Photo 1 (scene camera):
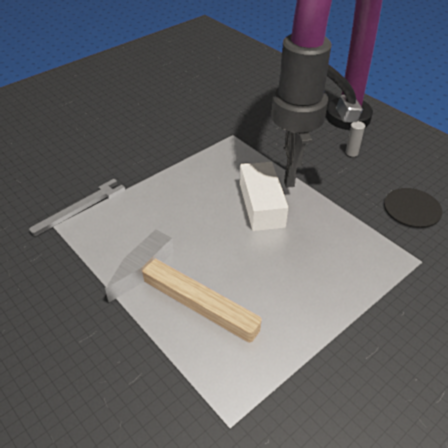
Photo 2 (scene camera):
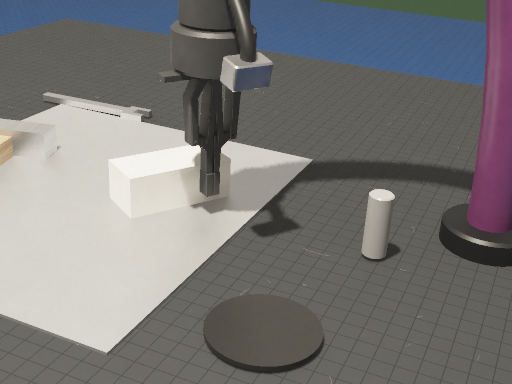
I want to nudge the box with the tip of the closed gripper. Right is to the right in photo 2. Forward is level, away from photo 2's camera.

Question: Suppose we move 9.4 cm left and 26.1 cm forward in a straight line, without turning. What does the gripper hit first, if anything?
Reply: The box
